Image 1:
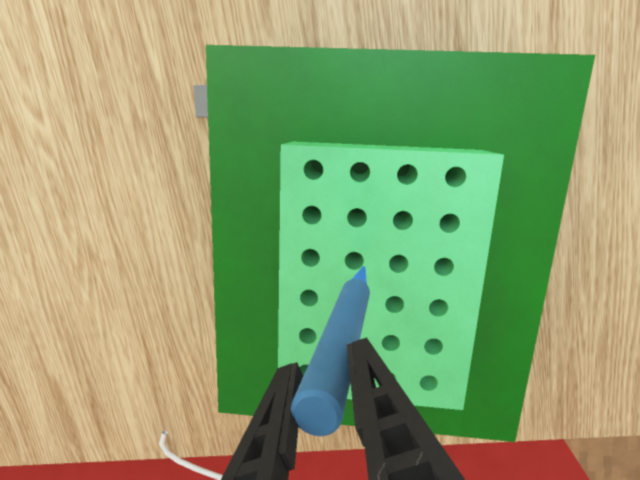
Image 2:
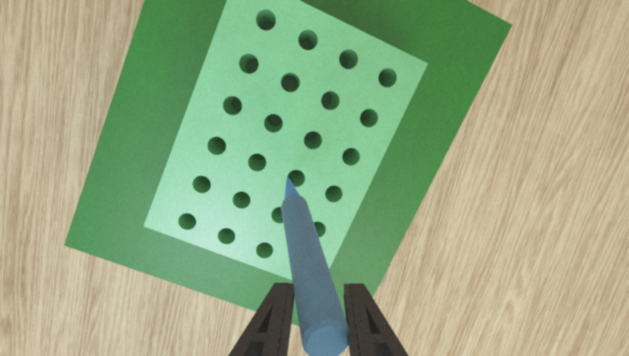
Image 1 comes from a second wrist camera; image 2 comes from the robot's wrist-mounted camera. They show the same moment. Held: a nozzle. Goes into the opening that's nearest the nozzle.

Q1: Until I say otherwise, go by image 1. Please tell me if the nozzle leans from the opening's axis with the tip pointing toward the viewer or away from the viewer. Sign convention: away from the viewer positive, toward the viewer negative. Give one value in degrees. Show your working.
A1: Tip at (363, 267)
50 mm back along its center line: (350, 307)
If it were straight, that would be at (364, 316)
The difference has a component of 8.3 px toward the viewer
At about 2.67 px/mm, that's 8.3 / 2.67 = 3.1 mm
Its back end leans asin(3.1 / 50) = 4° that way, so its tip points away from the viewer
So: 4

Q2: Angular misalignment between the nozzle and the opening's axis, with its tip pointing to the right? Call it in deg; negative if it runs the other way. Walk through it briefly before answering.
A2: Tip at (363, 267)
50 mm back along its center line: (350, 307)
If it were straight, that would be at (364, 316)
The difference has a component of 14.2 px to the left
At about 2.93 px/mm, that's 14.2 / 2.93 = 4.8 mm
Its back end leans asin(4.8 / 50) = 6° that way, so its tip points to the right
So: 6

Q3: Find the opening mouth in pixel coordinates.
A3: (354, 260)

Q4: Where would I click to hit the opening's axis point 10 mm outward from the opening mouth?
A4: (353, 267)

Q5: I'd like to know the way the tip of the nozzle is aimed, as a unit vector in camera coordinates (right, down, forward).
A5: [0.19, -0.21, 0.96]

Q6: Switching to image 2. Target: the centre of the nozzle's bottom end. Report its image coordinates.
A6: (288, 180)

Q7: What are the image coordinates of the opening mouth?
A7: (296, 178)

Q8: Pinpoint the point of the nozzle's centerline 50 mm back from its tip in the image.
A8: (298, 224)

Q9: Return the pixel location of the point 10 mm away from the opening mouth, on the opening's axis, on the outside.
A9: (296, 183)

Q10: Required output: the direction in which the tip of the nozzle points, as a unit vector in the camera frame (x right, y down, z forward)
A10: [-0.14, -0.32, 0.94]

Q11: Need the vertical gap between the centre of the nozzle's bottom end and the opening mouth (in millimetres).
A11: 9.9 mm

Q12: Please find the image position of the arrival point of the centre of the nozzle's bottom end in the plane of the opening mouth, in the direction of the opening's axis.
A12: (287, 175)

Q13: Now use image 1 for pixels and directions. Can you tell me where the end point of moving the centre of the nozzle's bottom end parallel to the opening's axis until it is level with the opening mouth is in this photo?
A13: (363, 261)
